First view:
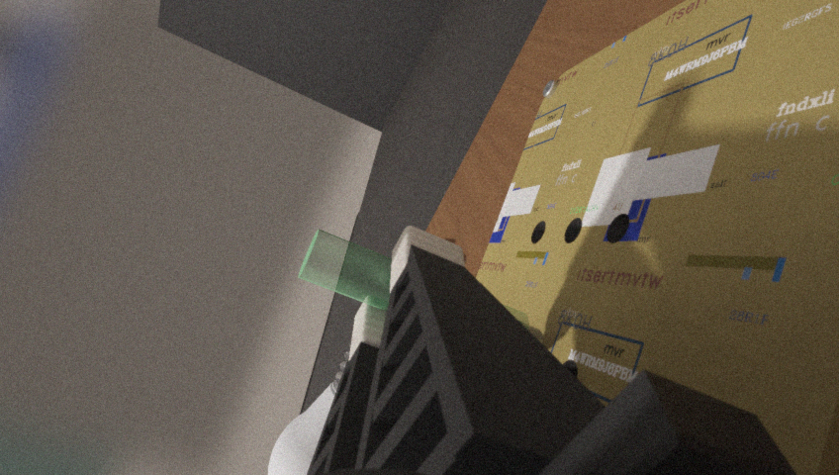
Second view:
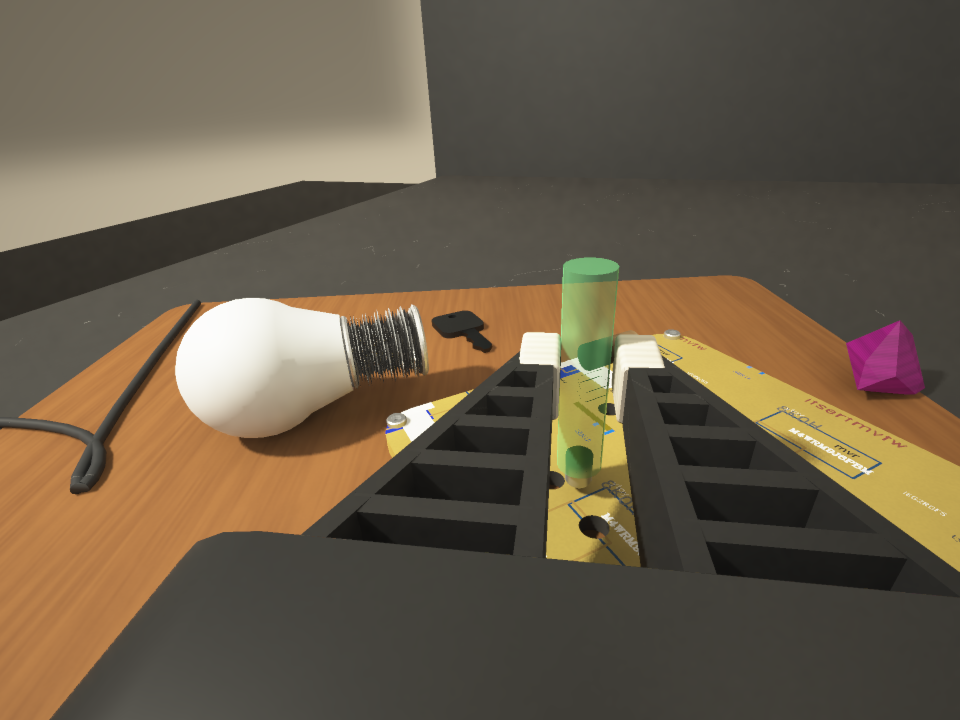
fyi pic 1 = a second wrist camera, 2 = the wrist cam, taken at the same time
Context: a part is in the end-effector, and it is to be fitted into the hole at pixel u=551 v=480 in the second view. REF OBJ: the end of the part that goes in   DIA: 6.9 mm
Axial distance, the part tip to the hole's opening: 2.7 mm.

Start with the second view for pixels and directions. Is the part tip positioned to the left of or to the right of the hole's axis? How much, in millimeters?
right, 7.0 mm
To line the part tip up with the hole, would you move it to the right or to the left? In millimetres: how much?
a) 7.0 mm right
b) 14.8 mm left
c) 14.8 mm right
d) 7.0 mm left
d
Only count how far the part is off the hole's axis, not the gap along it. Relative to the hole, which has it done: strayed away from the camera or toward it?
toward
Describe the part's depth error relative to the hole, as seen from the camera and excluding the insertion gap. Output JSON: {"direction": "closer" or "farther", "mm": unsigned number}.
{"direction": "closer", "mm": 2.1}
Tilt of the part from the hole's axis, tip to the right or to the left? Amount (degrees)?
0°
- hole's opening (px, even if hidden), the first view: (527,358)
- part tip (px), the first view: (535,342)
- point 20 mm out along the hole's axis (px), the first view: (457,331)
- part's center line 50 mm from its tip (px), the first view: (341,266)
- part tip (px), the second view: (577,480)
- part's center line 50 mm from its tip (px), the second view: (588,301)
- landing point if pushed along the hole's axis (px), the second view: (577,487)
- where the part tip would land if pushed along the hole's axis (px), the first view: (544,346)
